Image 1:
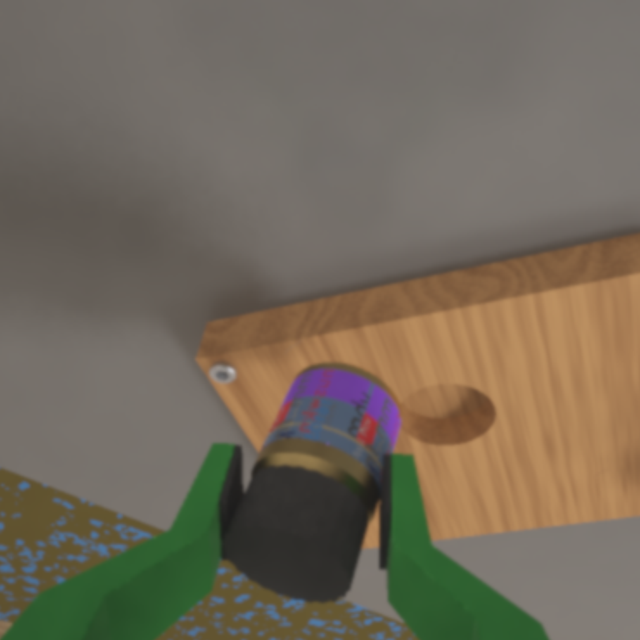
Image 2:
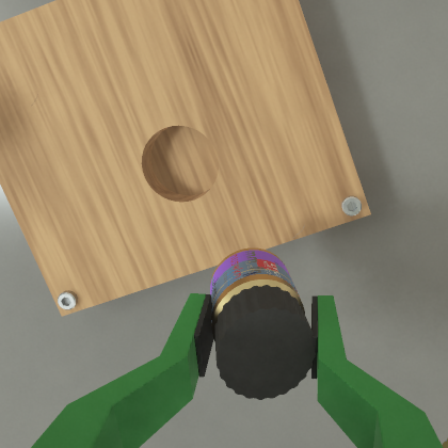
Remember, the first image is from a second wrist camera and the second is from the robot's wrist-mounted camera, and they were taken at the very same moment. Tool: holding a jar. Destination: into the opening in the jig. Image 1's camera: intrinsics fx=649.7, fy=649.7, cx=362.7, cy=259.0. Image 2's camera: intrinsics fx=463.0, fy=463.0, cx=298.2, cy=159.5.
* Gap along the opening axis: 22.4 mm
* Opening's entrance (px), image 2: (180, 164)
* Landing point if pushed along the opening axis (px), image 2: (257, 256)
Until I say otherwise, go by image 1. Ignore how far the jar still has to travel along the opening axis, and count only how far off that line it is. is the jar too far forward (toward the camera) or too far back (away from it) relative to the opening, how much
too far forward, 36.0 mm
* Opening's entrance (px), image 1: (446, 416)
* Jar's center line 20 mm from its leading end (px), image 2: (257, 314)
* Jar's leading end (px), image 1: (348, 396)
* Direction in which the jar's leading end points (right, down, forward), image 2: [-0.21, -0.18, 0.96]
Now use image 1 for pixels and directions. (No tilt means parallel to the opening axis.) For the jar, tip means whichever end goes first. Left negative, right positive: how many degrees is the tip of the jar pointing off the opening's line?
13°
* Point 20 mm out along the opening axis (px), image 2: (161, 175)
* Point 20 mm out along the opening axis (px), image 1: (451, 480)
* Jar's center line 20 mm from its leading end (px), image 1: (319, 474)
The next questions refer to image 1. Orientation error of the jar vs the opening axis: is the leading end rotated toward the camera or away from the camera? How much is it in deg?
Away, 2°
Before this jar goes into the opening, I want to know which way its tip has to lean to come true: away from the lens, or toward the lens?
Toward the lens
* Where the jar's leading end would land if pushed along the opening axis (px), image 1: (353, 323)
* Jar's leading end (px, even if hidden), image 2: (249, 282)
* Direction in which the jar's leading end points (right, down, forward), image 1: [0.26, -0.59, 0.76]
